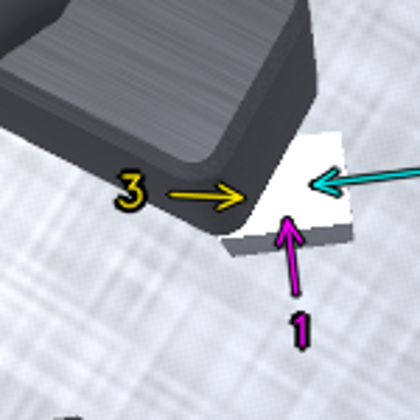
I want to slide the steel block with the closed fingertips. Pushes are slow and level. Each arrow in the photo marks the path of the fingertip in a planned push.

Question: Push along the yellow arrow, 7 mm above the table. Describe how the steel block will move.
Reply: It slides along with almost no turn.

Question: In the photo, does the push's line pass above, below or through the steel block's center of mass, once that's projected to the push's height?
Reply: Through it

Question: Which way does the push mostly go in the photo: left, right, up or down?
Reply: right

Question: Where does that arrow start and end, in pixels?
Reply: From (170, 194) to (241, 197)
